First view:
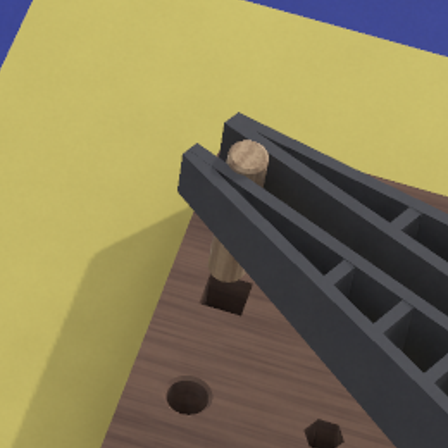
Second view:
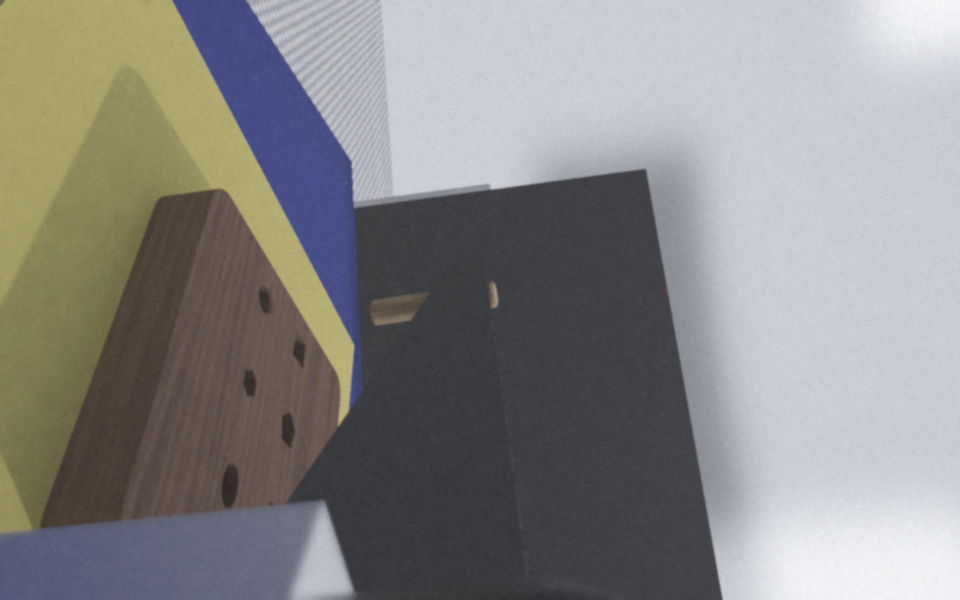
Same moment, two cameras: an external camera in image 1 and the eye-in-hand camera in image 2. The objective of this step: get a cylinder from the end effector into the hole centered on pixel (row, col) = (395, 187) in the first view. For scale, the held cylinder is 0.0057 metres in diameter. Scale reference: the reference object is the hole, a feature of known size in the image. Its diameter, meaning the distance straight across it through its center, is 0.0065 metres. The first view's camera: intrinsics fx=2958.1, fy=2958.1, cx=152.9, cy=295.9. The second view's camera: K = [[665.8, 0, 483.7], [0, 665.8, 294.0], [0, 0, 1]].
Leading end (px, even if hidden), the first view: (226, 267)
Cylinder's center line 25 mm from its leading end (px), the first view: (246, 168)
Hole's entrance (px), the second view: (266, 298)
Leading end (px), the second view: (373, 313)
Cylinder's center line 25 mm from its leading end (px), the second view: (481, 296)
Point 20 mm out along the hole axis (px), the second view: (354, 287)
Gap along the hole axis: 22.1 mm
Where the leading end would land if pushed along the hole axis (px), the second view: (278, 324)
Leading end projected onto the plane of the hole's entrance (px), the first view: (211, 358)
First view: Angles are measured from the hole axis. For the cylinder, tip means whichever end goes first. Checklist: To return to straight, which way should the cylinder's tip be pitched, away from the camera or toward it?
The tip should be pitched 5.4° toward the camera.
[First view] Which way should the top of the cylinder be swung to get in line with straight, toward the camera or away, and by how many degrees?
Away from the camera, 5.4°
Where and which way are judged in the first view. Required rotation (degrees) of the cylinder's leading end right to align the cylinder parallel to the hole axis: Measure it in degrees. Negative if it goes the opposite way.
0.8
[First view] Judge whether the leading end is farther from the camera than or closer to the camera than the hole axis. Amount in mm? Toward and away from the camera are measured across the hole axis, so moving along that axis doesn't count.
Farther, 7.6 mm
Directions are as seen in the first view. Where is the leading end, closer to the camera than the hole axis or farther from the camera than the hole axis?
Farther
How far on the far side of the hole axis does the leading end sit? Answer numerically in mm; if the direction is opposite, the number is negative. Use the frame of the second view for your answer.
5.3
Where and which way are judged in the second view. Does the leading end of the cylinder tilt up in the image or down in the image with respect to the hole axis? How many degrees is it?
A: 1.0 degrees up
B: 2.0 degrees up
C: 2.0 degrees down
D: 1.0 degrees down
C
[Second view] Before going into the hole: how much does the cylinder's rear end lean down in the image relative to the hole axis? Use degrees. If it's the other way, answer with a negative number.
-2.0
